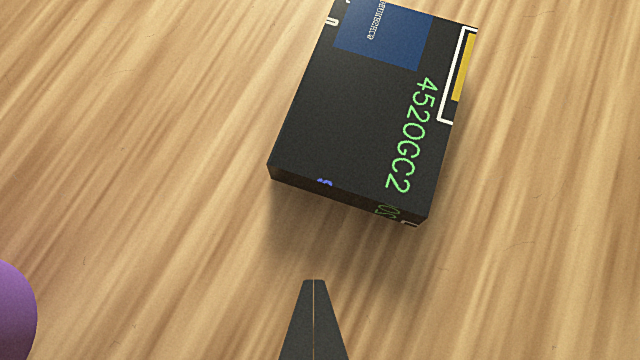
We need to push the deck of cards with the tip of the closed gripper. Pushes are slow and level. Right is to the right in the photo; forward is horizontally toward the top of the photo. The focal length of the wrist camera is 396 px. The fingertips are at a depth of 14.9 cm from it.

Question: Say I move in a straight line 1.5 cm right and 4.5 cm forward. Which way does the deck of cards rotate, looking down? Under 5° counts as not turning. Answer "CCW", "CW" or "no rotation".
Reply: no rotation

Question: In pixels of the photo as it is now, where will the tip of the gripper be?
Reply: (351, 171)

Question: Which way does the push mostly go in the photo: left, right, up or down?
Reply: up

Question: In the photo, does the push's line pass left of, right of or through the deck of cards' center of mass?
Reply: Through it

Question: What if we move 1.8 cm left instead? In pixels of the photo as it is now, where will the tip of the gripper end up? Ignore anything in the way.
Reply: (266, 283)

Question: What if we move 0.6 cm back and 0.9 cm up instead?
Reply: (313, 298)
